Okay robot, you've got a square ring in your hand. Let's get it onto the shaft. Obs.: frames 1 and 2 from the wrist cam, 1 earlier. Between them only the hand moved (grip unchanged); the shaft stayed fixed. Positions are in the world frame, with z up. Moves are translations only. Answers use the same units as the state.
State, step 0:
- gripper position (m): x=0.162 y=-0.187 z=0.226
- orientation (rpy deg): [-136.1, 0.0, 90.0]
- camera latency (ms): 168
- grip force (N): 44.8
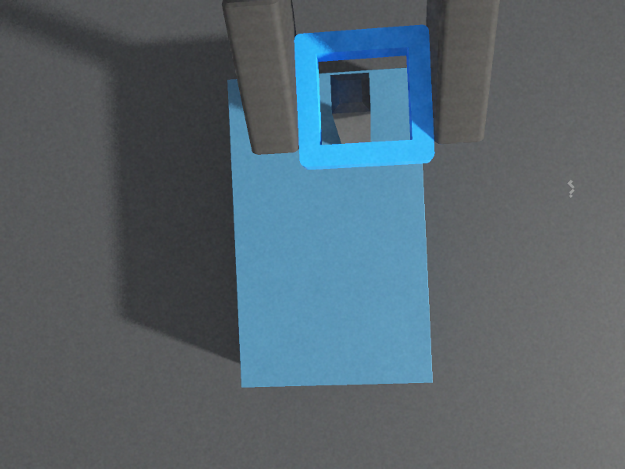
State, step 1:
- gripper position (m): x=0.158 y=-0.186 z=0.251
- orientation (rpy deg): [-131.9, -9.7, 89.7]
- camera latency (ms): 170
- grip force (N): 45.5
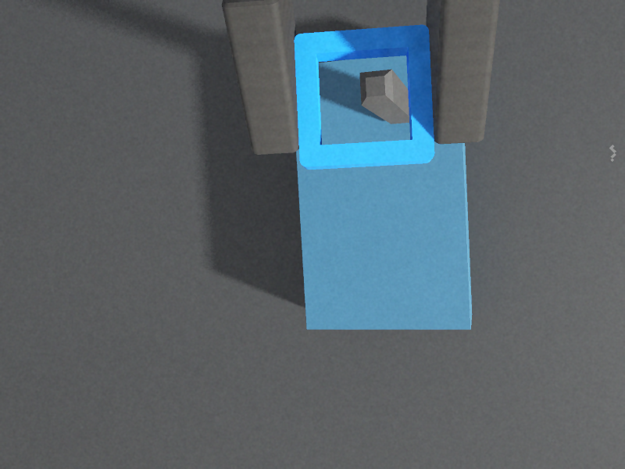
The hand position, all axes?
x=0.158 y=-0.186 z=0.251
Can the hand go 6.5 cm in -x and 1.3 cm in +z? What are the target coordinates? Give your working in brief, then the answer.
Now at x=0.158 y=-0.186 z=0.251
Move by x=-0.065 y=0.000 z=0.013
x: 0.158 - 0.065 = 0.093
y: -0.186 + 0.000 = -0.186
z: 0.251 + 0.013 = 0.264
=> x=0.093 y=-0.186 z=0.264
